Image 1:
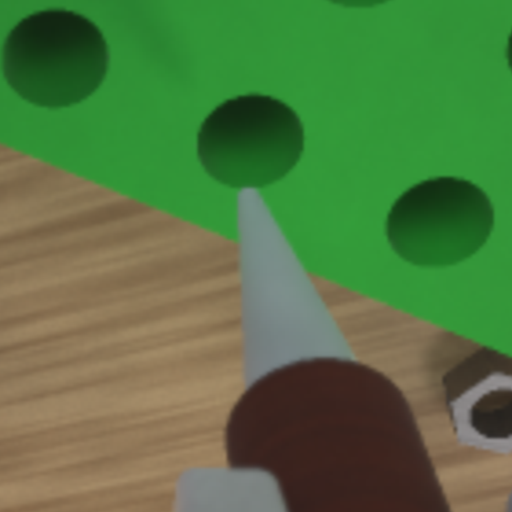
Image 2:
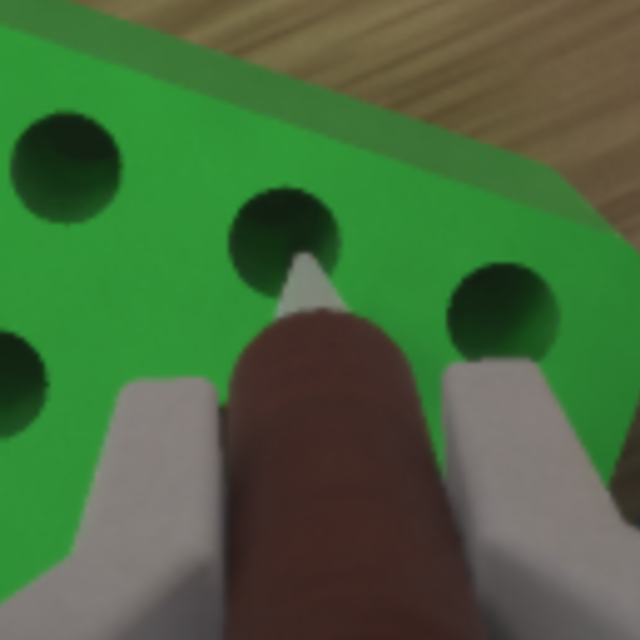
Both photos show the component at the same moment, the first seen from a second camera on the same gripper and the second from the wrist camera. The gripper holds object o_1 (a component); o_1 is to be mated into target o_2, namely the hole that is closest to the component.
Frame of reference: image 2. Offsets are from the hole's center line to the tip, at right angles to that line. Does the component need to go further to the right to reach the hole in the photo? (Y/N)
N
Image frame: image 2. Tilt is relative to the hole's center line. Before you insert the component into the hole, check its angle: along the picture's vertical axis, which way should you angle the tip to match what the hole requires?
Down
